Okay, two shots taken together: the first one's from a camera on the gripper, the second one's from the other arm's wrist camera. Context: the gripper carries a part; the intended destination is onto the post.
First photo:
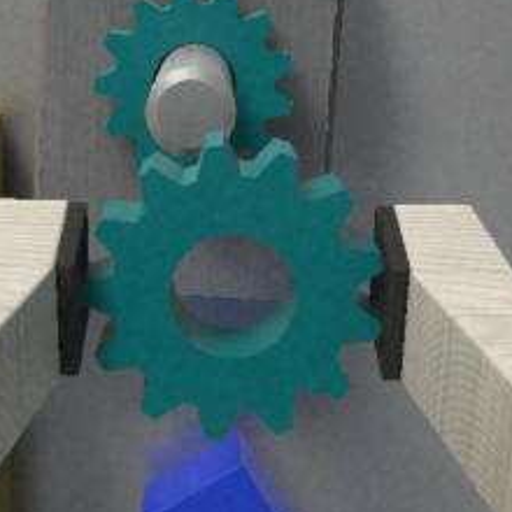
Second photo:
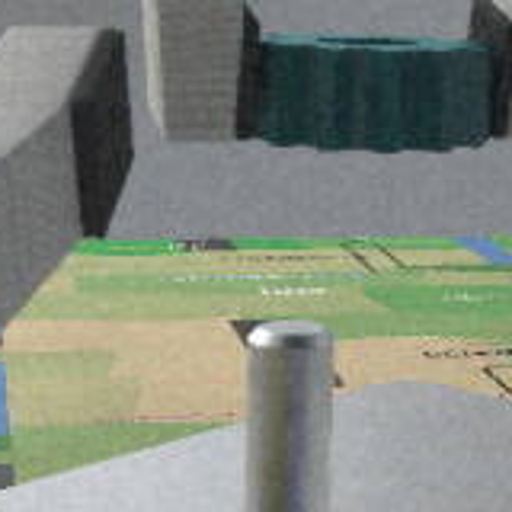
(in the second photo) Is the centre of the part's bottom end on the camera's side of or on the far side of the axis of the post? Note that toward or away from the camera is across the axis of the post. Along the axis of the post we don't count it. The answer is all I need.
Camera's side
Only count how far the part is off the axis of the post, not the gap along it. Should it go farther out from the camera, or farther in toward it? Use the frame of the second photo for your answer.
Farther out from the camera, 13.7 mm.
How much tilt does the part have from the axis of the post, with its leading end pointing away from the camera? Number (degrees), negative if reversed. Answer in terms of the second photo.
0
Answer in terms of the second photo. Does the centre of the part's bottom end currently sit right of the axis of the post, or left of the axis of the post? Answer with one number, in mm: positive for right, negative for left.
9.5
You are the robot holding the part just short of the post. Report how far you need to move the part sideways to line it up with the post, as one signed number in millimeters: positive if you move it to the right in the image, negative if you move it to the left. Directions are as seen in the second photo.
-9.5 mm
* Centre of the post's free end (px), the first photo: [190, 113]
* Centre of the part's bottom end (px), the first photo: [231, 271]
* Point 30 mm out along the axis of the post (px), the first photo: [187, 141]
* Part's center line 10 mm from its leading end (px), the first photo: [232, 290]
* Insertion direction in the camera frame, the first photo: [0.03, -0.20, 0.98]
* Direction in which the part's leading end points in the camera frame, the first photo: [0.03, -0.20, 0.98]
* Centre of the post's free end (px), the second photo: [291, 327]
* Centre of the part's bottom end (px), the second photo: [365, 137]
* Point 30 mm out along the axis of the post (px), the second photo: [297, 122]
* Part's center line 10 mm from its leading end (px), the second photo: [367, 64]
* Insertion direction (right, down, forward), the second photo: [-0.03, 0.99, 0.10]
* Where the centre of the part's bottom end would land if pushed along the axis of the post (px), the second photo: [358, 351]
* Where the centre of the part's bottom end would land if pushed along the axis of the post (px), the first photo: [228, 225]
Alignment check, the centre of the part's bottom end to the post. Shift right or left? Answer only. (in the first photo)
Left
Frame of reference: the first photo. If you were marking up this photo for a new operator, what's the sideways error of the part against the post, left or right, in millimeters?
Right, 5.3 mm
